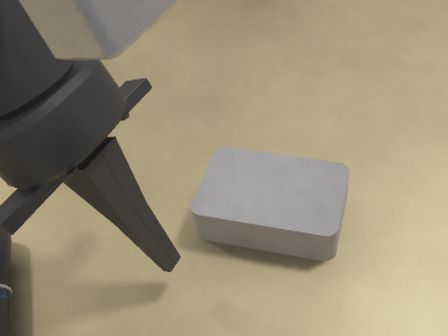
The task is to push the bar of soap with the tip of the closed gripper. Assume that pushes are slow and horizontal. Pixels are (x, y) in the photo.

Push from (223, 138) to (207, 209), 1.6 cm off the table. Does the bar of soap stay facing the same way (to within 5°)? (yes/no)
no
